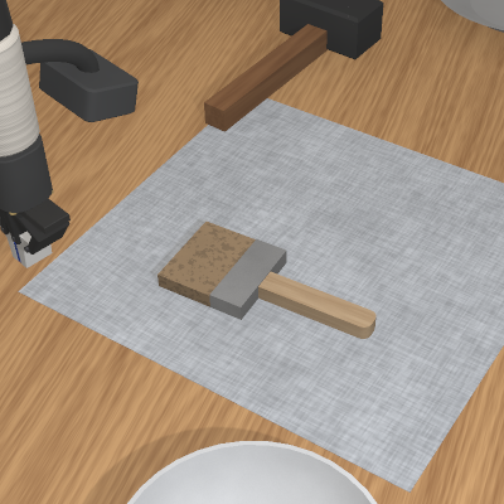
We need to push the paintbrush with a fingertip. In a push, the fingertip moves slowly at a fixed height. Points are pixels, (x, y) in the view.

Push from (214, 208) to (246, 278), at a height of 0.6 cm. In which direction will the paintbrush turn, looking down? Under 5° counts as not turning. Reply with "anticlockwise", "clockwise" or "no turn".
anticlockwise
